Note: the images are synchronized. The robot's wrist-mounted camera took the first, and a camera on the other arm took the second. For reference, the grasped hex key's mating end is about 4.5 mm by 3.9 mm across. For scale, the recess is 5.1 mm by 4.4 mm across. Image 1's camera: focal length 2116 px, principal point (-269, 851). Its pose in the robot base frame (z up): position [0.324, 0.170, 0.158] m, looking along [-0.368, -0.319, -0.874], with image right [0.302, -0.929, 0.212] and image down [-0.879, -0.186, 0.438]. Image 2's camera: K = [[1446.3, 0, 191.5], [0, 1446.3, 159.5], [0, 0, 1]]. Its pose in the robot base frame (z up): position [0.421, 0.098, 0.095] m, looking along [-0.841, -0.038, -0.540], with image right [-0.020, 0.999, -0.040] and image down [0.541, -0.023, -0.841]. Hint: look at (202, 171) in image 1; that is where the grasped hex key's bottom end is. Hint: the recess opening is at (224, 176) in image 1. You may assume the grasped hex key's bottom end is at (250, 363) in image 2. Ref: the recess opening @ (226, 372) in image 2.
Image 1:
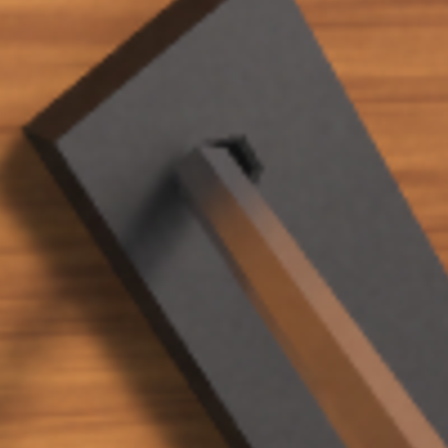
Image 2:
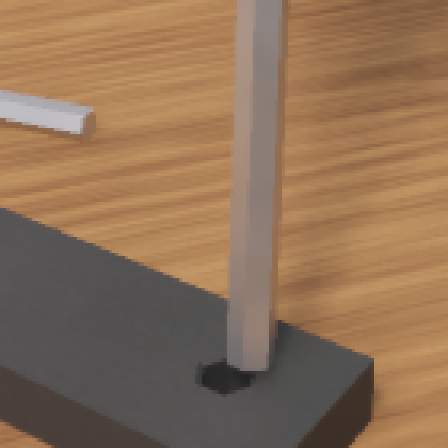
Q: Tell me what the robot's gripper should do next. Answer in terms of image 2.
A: Tilt the grasped hex key's back end 3° left and 14° closer to the camera, pivoting on its tip. Turn it 16° counterclockwise, as seen from its back end. Move the grasped hex key 2.3 mm left. Then push it straight in.
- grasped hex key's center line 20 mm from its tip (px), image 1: (281, 284)
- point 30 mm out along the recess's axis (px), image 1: (426, 254)
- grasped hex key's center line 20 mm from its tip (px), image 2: (257, 155)
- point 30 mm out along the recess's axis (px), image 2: (215, 86)
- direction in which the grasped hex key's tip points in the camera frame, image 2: [-0.02, 0.94, 0.33]
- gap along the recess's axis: 0.9 mm
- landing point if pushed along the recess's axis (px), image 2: (251, 371)
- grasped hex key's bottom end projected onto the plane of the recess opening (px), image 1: (197, 169)

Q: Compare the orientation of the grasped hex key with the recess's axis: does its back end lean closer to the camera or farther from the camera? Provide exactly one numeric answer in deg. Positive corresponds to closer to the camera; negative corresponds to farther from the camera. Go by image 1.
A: 3

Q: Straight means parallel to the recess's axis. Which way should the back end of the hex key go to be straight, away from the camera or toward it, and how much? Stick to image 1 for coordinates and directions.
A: Away from the camera, 3 degrees.
